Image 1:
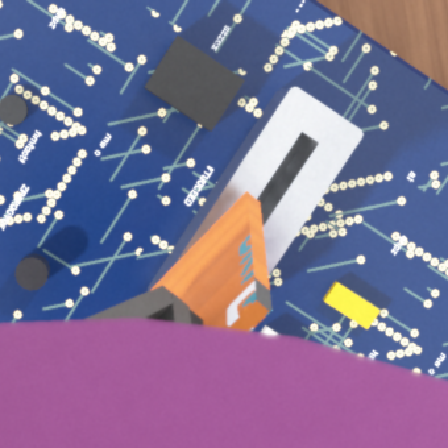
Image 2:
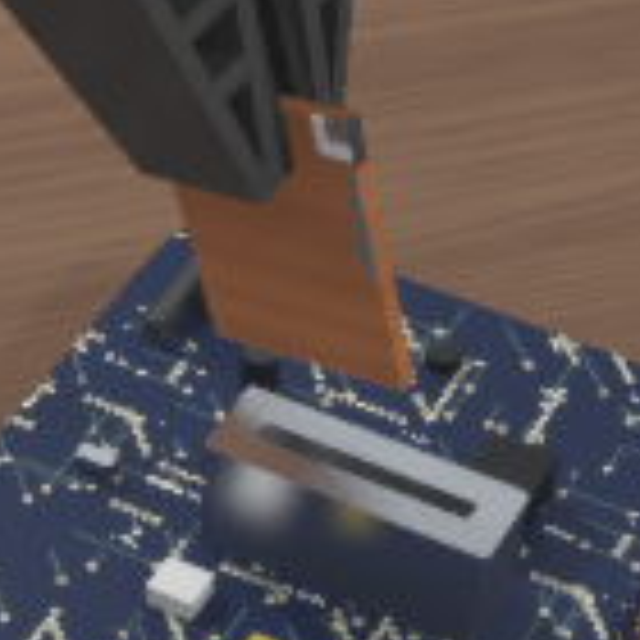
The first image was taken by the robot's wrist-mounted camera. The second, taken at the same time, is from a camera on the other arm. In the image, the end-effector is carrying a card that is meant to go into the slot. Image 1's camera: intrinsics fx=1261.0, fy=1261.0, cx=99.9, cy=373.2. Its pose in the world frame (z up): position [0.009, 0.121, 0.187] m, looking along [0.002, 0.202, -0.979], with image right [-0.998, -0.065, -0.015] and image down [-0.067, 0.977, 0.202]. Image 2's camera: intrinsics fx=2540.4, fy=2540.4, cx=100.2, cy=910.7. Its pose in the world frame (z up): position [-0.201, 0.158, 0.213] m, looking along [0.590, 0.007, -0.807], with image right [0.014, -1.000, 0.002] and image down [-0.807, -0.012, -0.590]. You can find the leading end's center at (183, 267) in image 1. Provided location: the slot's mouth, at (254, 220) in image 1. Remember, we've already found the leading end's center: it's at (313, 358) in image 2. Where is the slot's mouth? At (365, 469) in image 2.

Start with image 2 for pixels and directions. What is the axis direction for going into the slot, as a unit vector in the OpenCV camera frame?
[0.00, 0.59, 0.81]

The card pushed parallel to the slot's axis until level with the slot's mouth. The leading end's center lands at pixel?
(308, 410)

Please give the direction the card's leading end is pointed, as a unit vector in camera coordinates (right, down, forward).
[0.25, 0.61, 0.75]

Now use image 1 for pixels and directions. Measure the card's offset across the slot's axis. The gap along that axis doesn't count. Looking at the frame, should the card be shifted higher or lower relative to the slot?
Higher

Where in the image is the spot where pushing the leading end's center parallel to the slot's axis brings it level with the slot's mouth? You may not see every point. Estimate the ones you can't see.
(181, 260)

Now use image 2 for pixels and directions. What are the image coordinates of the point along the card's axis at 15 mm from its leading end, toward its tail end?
(284, 240)

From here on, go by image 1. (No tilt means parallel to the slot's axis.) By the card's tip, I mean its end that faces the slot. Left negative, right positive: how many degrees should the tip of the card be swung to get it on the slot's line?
-4°

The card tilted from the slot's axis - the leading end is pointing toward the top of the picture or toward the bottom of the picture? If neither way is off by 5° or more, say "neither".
Up

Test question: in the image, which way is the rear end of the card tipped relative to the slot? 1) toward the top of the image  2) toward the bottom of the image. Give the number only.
2

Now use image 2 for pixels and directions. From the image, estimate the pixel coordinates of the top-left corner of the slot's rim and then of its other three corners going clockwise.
(266, 421), (478, 504), (468, 520), (254, 436)

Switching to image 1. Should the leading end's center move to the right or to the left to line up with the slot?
Right

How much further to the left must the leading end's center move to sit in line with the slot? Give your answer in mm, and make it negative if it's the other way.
-9.1

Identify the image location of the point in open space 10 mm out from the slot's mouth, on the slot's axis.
(263, 227)

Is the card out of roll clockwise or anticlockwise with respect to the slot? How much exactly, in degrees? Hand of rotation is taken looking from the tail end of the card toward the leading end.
9° clockwise

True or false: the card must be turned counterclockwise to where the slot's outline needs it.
True

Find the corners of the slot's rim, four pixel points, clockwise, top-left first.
(301, 131), (319, 142), (208, 307), (191, 296)

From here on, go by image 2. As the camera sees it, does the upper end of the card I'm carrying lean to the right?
No
